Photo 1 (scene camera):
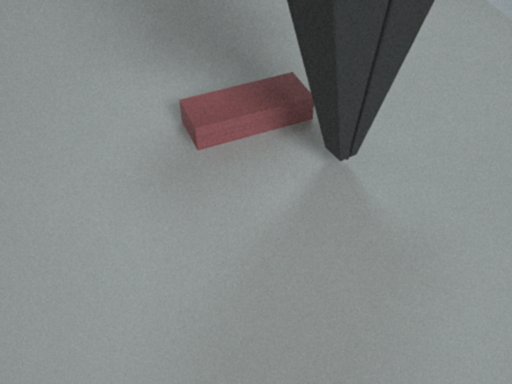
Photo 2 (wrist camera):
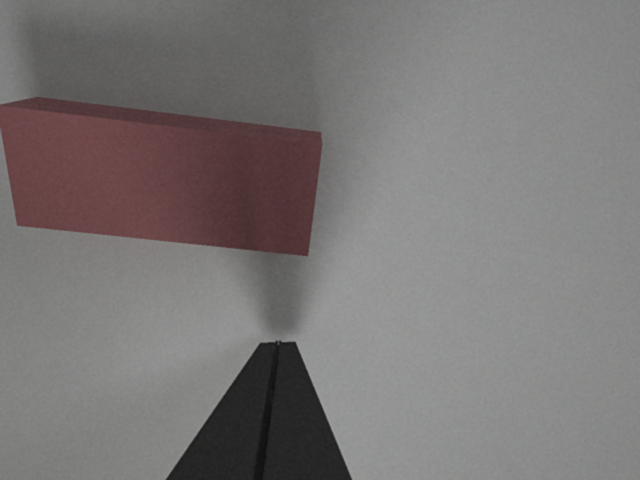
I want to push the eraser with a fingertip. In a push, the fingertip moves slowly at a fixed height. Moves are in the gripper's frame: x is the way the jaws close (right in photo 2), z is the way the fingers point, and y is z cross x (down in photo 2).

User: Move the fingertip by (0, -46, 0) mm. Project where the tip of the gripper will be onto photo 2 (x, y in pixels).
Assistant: (266, 174)

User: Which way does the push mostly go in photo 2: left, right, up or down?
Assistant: up

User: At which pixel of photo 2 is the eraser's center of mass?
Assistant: (174, 177)

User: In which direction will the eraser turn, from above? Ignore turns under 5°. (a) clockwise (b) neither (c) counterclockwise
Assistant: c
